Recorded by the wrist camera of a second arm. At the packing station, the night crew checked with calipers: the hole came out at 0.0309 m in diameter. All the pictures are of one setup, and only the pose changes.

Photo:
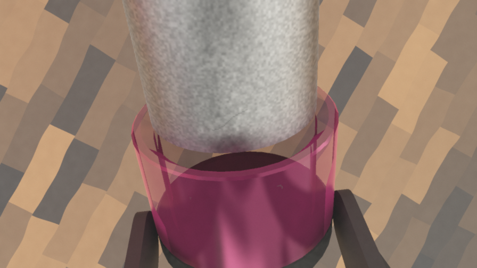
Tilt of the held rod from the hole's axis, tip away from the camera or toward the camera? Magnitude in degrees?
0.0°
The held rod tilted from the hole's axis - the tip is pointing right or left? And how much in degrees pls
0.0°
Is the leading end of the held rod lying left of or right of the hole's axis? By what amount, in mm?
0.0 mm

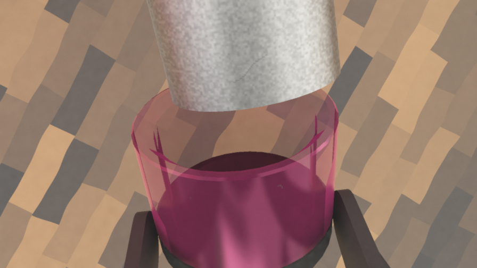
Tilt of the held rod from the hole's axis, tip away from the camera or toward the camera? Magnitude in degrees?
Toward, 12.4°
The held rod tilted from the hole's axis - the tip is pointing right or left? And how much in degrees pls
Right, 5.8°
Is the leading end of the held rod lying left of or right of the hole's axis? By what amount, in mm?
Right, 4.4 mm

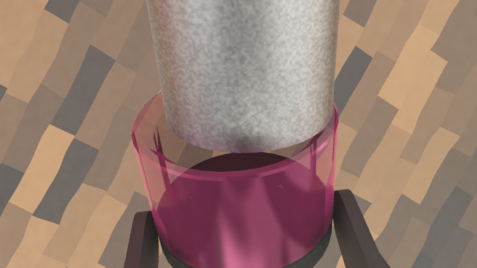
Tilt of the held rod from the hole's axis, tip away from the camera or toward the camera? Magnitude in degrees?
Toward, 2.6°
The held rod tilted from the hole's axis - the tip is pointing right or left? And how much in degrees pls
Left, 1.5°
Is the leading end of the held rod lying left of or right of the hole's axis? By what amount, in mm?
Right, 2.9 mm

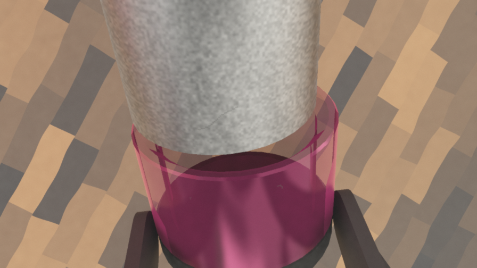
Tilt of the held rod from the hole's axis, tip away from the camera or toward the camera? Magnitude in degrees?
Away, 2.5°
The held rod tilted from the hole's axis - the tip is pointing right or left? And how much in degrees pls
Left, 0.5°
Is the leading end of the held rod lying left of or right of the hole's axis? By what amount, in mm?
Left, 1.5 mm
